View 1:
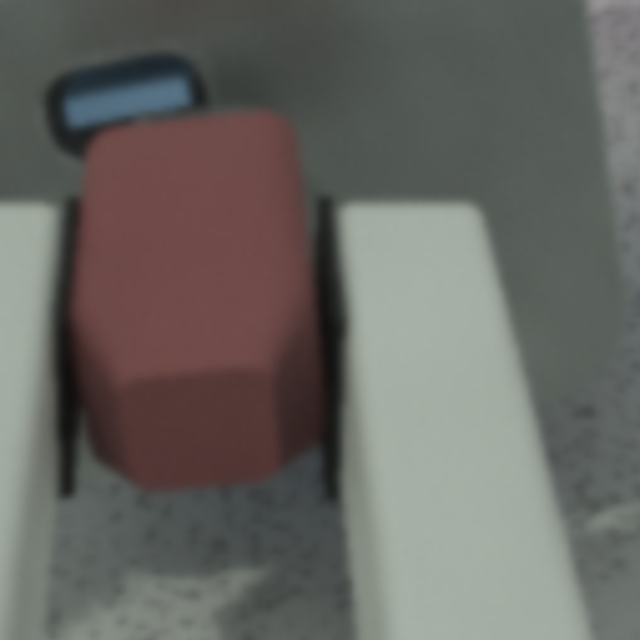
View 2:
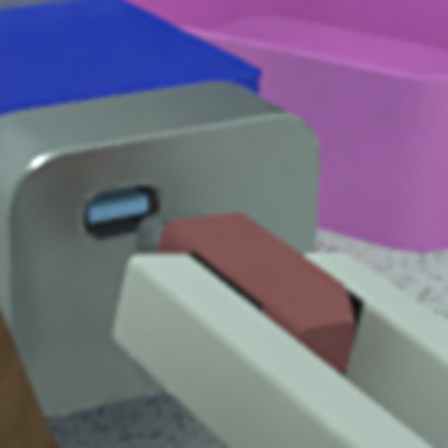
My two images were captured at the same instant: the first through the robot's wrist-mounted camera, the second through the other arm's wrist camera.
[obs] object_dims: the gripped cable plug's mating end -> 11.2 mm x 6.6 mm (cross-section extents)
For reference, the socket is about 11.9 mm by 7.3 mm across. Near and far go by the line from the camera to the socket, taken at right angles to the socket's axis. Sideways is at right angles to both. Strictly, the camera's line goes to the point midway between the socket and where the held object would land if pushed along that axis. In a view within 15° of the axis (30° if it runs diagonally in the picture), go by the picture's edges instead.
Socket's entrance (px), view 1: [126, 107]
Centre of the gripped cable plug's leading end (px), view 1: [198, 150]
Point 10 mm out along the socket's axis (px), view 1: [118, 162]
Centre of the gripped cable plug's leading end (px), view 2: [170, 233]
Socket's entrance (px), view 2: [121, 212]
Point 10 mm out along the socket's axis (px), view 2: [154, 237]
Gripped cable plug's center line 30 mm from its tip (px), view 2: [289, 325]
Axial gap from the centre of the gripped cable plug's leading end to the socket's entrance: 5.1 mm
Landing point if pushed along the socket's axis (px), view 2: [153, 220]
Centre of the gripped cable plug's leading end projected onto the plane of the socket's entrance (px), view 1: [200, 122]
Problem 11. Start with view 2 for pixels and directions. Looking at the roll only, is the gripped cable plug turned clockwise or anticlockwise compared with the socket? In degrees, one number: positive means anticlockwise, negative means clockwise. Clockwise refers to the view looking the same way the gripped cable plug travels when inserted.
-5
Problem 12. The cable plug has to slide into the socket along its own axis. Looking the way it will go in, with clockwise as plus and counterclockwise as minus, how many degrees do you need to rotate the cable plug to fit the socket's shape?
-5°
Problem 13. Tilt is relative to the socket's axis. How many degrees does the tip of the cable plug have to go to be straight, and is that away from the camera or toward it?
2°, away from the camera
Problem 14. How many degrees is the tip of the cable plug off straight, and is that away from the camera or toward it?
2°, toward the camera
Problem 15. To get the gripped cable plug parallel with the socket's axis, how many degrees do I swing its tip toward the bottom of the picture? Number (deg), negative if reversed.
0
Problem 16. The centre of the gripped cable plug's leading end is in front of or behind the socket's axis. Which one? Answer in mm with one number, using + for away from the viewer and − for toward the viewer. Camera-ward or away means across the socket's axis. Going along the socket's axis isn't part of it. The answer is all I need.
5.2
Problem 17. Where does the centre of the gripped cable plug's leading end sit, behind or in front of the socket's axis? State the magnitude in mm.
Behind, 5.2 mm
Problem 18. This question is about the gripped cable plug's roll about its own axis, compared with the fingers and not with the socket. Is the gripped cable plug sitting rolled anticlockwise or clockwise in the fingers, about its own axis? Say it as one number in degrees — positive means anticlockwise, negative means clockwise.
7
